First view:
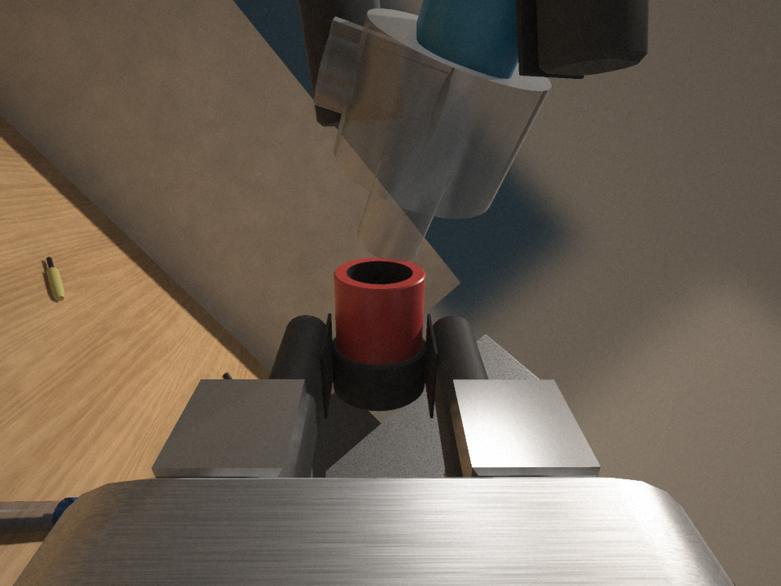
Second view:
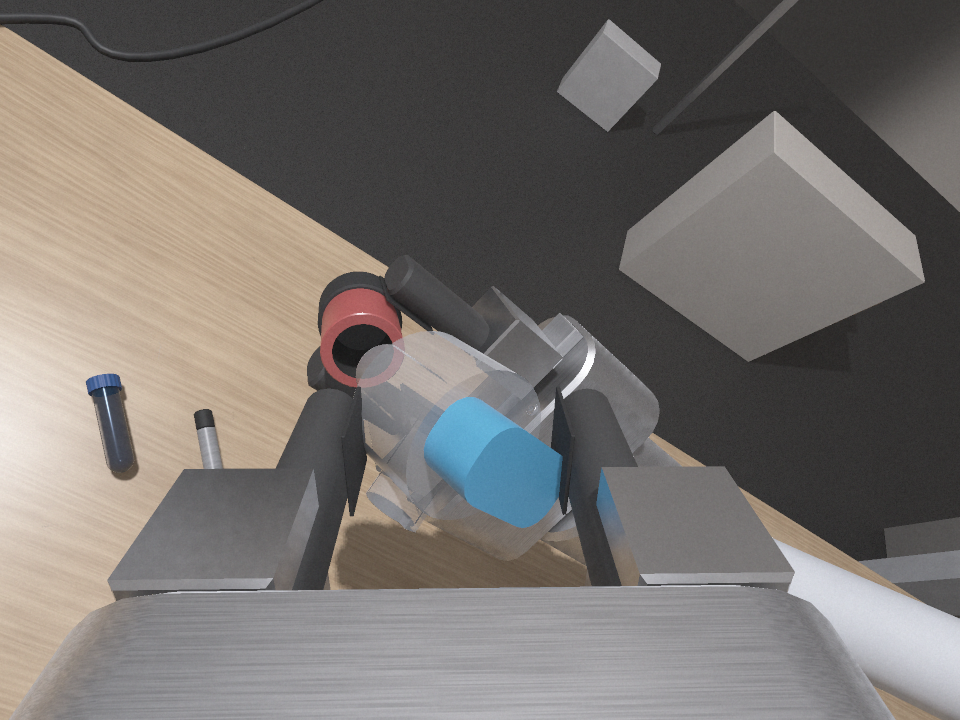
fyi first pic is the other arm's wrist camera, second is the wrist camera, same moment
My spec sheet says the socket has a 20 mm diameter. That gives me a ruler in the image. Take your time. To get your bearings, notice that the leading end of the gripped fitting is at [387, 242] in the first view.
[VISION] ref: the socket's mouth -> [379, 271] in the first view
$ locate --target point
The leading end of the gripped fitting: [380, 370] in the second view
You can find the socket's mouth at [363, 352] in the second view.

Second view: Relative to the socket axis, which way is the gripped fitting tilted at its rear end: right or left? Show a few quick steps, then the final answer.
Leading end at [380, 370]
50 mm back along its center line: [473, 443]
If it were straight, that would be at [394, 464]
The difference has a component of 82.1 px right
At about 4.05 px/mm, that's 82.1 / 4.05 = 20.3 mm
Its rear end leans asin(20.3 / 50) = 24° that way, so its leading end points left
=> Right
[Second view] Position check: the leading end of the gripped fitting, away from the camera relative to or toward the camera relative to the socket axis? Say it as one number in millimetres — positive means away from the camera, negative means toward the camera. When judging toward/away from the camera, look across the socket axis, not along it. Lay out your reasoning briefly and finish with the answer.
The second view: leading end at [380, 370], socket at [363, 352]
The first view: leading end at [387, 242], socket at [379, 271]
Let g be the gap along the axis, d the offset away from the second view's camera, and s the offset to the right in the second view
s ≈ 4.9 mm
In the second view it looks 6.1 mm out along the axis: 0.43 g + 0.9 d - 0.03 s = 6.1
In the first view it looks 8.3 mm out along the axis: 0.94 g - 0.25 d - 0.25 s = 8.3
Solving: g = 10.6 mm, d = 1.9 mm
=> 1.9
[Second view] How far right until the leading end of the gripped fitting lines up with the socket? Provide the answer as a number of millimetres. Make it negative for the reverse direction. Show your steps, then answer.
Leading end at [380, 370], socket at [363, 352]
Gap along the axis ≈ 10.7 mm
Pushed straight in, it lands at [378, 355]
Its miss has a component of 14.9 px right
Scale that way ≈ 3.07 px/mm
Offset = 14.9 / 3.07 = 4.9 mm
=> -4.9
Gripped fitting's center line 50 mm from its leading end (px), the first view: [456, 58]
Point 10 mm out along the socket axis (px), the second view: [364, 365]
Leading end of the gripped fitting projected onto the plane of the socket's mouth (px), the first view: [386, 277]
